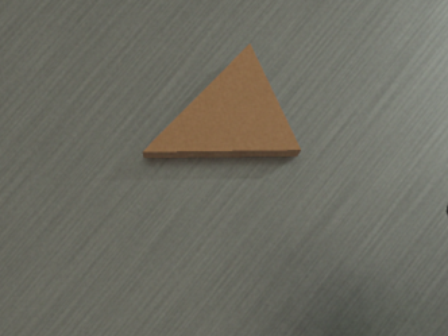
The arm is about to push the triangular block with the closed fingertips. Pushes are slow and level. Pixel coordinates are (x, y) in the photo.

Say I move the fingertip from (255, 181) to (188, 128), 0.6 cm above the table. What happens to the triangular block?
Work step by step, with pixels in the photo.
In the photo, it goes mostly left.
The center of mass is at (230, 118).
The push's line passes below the center of mass.
Pushing left, below the center of mass, turns it clockwise.
Answer: It slides, and turns clockwise by about 25° (seen from above).
